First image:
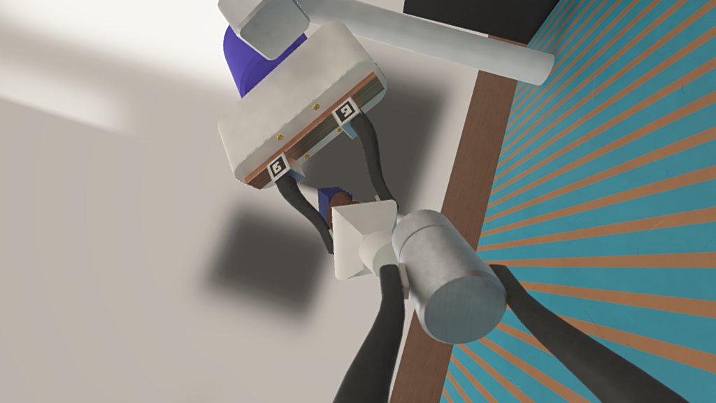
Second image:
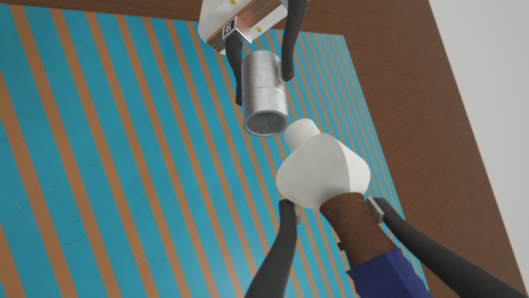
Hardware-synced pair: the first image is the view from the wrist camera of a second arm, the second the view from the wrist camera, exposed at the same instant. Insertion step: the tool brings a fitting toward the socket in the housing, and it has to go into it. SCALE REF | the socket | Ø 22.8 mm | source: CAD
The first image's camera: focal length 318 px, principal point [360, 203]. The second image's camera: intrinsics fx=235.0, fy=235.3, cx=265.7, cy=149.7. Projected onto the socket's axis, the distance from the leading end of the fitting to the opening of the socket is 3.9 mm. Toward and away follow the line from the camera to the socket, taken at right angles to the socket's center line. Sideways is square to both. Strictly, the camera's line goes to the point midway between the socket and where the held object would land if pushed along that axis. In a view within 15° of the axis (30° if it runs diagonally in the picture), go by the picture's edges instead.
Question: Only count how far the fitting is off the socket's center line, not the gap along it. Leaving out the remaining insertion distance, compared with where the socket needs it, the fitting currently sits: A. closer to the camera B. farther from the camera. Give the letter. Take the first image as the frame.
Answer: B
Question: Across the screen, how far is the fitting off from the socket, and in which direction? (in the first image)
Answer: 17.7 mm to the left
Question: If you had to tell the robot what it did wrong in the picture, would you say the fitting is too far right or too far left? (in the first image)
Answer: I'd say it's too far left.
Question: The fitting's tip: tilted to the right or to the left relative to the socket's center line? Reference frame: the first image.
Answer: right
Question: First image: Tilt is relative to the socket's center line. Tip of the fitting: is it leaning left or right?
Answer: Right.
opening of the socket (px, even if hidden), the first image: [422, 238]
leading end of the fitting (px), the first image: [390, 261]
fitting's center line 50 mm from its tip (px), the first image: [354, 229]
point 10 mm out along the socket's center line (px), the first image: [417, 228]
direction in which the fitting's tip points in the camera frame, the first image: [0.37, 0.23, -0.90]
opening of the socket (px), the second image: [266, 124]
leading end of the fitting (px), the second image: [298, 130]
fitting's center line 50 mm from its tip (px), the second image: [342, 204]
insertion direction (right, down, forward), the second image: [-0.07, -0.87, 0.48]
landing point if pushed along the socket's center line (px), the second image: [297, 125]
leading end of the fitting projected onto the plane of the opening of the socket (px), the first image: [392, 265]
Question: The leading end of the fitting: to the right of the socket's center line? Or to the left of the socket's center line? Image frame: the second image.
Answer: right
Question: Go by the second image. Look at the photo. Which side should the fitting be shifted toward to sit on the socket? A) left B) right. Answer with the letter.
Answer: A
